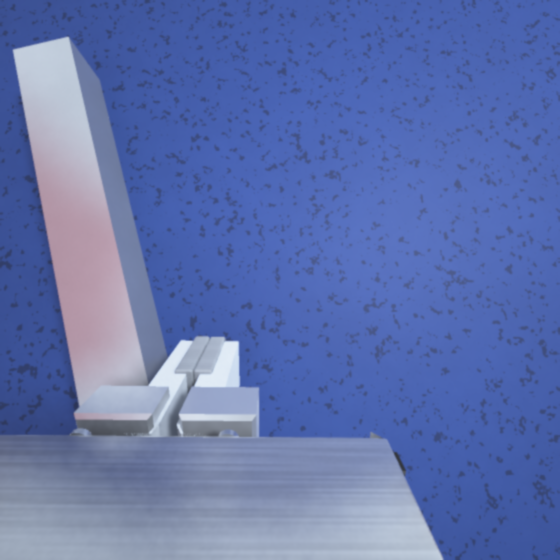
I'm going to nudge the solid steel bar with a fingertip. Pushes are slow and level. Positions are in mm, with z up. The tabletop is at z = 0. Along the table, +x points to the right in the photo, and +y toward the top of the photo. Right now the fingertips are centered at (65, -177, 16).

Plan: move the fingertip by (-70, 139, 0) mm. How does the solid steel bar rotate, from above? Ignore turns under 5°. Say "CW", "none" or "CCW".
none
